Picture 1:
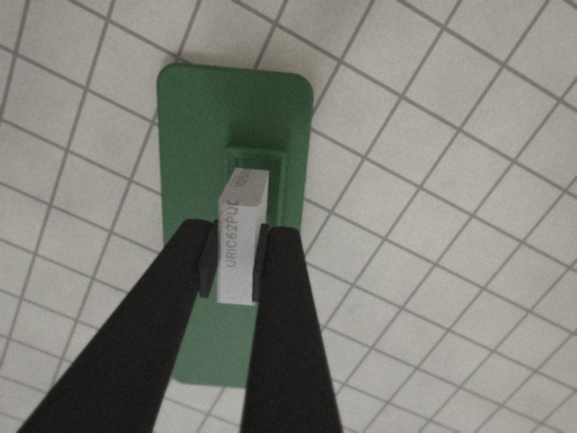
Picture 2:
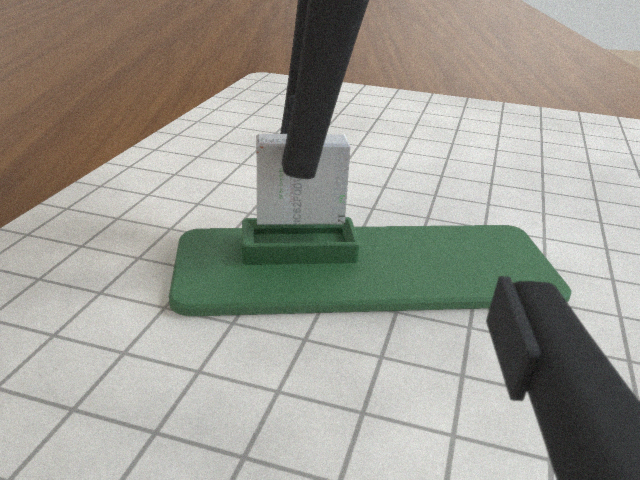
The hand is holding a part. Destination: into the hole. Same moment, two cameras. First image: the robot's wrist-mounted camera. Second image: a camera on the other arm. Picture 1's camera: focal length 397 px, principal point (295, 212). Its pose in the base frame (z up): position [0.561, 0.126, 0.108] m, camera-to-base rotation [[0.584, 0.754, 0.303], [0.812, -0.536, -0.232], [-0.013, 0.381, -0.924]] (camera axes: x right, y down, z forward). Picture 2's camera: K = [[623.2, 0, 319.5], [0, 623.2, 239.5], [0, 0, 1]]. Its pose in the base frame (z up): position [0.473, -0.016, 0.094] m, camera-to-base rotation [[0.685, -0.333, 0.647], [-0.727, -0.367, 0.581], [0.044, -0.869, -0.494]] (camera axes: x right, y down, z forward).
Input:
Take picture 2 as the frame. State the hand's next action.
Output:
It's lined up and straight, so slide it straight in.

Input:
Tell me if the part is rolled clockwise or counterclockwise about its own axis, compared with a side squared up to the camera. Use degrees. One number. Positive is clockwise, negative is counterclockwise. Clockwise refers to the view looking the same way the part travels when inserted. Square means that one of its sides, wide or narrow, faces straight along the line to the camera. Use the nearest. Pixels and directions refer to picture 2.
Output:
-5
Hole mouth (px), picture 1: (252, 207)
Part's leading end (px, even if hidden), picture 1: (250, 212)
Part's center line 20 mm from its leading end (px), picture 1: (239, 248)
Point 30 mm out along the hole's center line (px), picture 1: (235, 262)
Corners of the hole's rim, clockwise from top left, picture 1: (235, 159), (273, 162), (267, 251), (232, 248)
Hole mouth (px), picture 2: (299, 230)
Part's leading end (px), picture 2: (300, 218)
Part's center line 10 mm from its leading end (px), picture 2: (301, 186)
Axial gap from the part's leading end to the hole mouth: 4 mm
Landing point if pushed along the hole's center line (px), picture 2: (299, 230)
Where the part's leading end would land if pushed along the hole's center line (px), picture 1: (252, 207)

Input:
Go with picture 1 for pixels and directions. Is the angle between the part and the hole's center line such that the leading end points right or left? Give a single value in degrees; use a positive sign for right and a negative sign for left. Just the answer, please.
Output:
0
